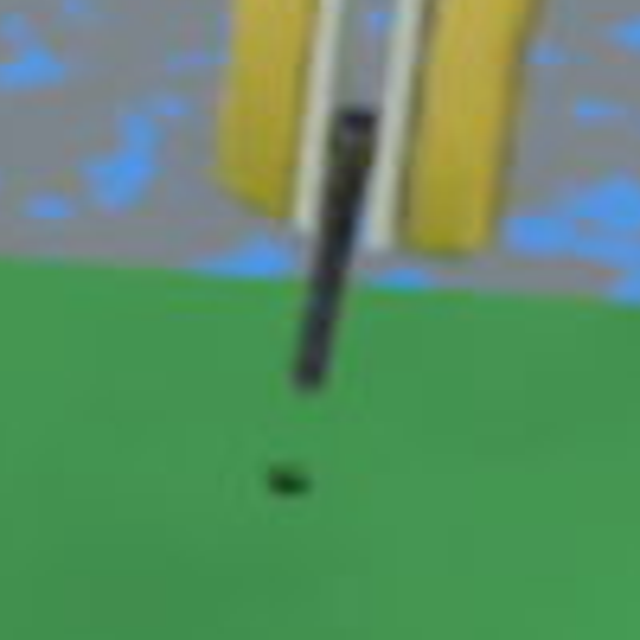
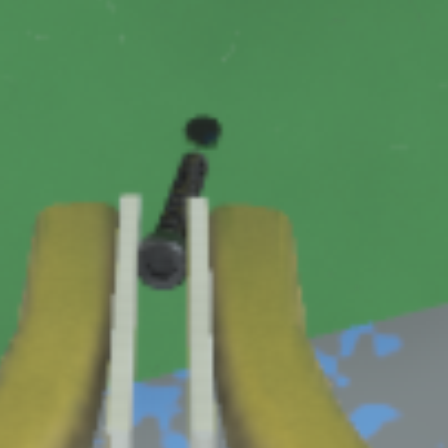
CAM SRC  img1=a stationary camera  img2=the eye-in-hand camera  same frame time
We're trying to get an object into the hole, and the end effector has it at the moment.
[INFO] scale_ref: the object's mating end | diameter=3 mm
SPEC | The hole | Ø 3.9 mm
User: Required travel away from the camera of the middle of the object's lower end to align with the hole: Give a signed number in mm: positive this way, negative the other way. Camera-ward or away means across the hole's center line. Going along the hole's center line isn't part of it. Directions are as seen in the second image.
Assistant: 0.4
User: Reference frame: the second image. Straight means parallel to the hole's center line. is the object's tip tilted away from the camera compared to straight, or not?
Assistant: yes
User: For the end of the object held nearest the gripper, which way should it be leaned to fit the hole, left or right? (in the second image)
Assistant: right
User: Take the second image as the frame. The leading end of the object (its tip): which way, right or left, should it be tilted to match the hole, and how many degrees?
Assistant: Left, 7°
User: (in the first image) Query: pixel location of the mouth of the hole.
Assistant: (288, 478)
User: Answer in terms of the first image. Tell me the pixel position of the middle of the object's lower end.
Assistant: (305, 382)
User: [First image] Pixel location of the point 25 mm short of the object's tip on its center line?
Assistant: (358, 132)
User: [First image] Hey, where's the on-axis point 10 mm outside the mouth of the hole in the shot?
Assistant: (295, 379)
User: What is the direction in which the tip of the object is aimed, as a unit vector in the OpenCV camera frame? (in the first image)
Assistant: [-0.07, 0.67, 0.74]
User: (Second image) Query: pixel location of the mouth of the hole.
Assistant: (202, 133)
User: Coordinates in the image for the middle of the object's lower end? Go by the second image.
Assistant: (194, 164)
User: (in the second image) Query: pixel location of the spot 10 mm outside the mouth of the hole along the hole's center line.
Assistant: (204, 166)
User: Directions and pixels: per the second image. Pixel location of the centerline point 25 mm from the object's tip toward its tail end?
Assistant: (162, 261)
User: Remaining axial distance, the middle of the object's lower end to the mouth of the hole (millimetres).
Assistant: 10.3 mm
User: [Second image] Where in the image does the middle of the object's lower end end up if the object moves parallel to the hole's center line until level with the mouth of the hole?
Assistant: (193, 130)
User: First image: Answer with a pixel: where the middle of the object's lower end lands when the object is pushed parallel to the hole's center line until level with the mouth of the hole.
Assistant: (298, 483)
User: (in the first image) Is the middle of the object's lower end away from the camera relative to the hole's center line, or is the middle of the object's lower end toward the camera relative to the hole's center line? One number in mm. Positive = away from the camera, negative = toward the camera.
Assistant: -0.6
